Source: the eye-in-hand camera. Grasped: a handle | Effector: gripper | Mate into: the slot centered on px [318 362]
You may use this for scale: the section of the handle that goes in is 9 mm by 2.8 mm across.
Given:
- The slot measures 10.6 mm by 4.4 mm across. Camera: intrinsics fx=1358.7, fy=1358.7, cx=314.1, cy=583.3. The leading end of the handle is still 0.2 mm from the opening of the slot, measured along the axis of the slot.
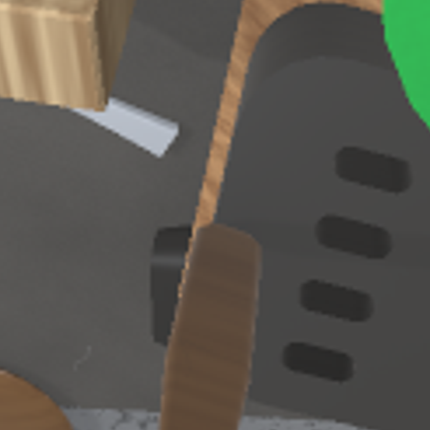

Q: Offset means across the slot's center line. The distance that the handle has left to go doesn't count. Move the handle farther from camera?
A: Yes
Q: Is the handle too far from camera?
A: No
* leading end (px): (229, 234)
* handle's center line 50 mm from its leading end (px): (203, 394)
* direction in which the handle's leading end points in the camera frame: [0.00, -0.54, 0.84]
